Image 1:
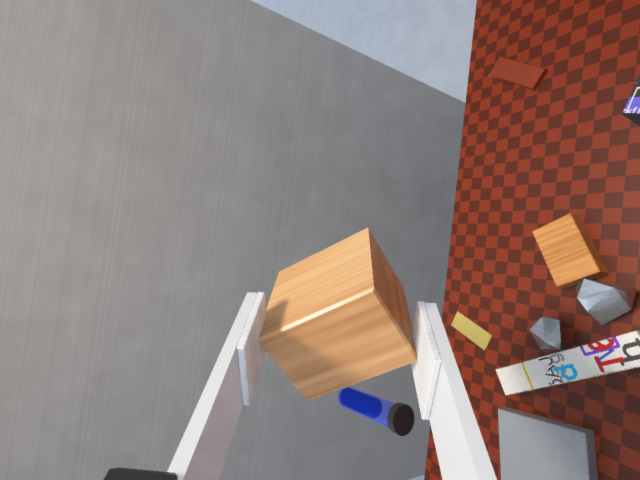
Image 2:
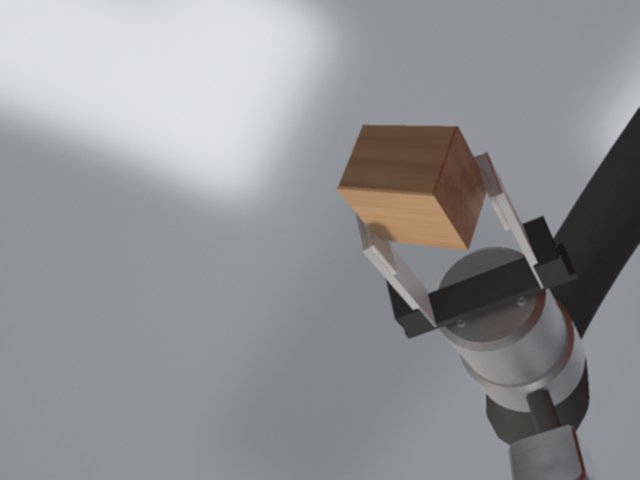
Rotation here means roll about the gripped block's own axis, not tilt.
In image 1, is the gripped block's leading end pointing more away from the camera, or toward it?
Away
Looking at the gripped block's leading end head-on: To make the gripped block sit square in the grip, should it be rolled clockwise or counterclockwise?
Counterclockwise
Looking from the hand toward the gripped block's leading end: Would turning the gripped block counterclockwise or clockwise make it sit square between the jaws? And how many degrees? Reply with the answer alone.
Clockwise, 32 degrees
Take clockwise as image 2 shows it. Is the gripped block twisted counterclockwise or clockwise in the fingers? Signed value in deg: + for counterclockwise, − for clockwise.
-32
